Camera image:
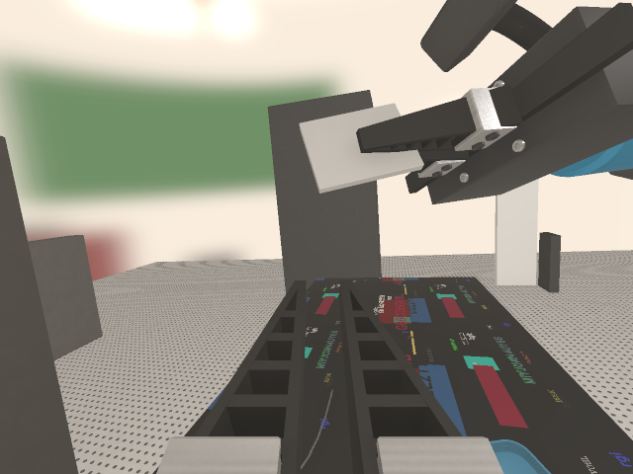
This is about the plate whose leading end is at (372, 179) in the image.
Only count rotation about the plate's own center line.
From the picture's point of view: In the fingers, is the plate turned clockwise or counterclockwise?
Counterclockwise

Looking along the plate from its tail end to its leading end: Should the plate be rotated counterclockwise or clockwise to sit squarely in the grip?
Counterclockwise

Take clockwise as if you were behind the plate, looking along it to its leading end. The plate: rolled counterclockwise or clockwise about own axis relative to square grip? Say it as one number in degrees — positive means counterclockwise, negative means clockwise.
-10

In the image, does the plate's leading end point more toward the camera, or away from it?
Toward
